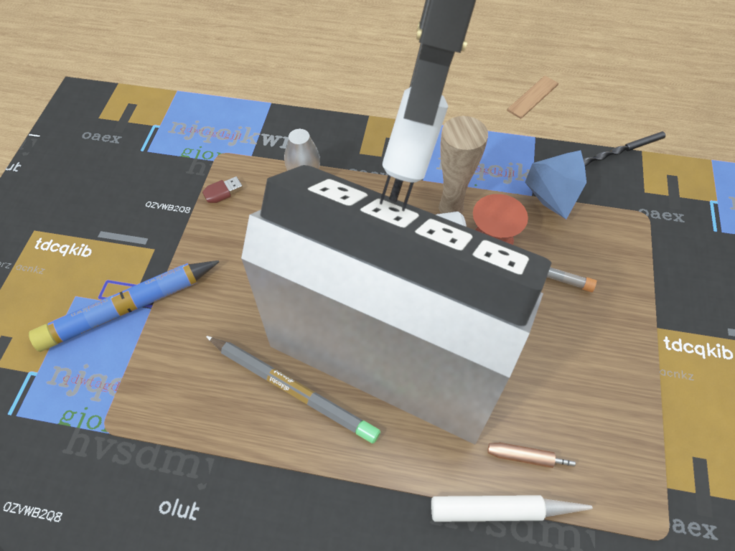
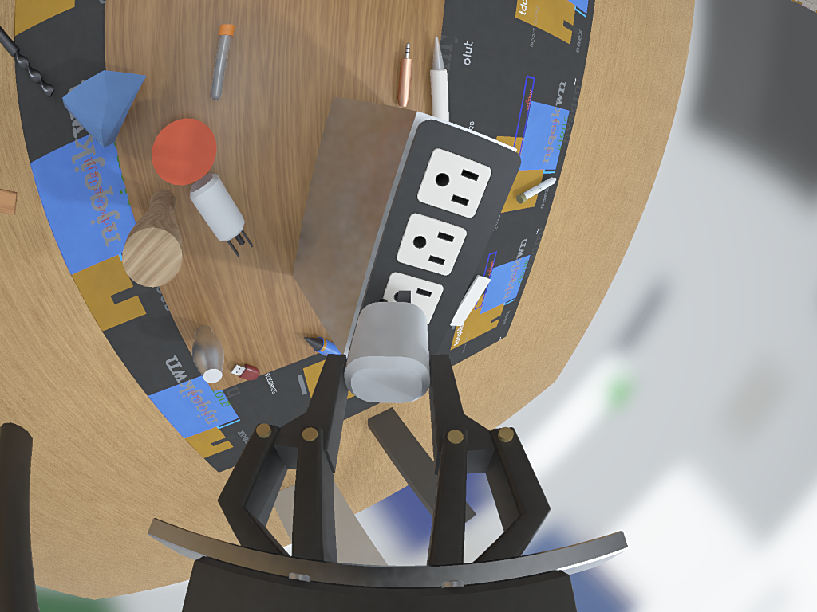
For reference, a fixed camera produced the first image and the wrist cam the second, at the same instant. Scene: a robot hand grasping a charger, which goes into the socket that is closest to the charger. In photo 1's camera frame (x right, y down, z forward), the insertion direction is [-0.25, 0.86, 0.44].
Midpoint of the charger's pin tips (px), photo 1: (392, 203)
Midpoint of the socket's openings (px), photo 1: (390, 212)
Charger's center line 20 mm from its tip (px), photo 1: (403, 169)
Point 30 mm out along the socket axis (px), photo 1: (405, 159)
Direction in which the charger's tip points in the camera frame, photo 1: [-0.28, 0.87, 0.41]
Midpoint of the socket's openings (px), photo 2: (410, 300)
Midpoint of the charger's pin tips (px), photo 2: (394, 302)
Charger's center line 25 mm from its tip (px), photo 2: (392, 329)
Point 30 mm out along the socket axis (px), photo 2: (412, 334)
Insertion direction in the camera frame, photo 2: [-0.02, -0.52, 0.85]
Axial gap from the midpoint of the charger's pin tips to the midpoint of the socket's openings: 2.1 mm
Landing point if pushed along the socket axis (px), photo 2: (394, 300)
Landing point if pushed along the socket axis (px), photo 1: (391, 207)

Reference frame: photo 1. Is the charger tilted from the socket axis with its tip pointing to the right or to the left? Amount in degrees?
1.2 degrees left

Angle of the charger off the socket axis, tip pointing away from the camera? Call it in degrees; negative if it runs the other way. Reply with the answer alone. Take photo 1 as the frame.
-1.8

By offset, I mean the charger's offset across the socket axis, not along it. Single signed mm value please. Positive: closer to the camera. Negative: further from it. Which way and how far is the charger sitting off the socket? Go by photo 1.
-8.2

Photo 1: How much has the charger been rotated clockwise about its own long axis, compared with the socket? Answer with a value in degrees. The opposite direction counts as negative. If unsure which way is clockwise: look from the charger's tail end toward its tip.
-17.8

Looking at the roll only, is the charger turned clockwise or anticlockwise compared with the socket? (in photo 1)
Anticlockwise
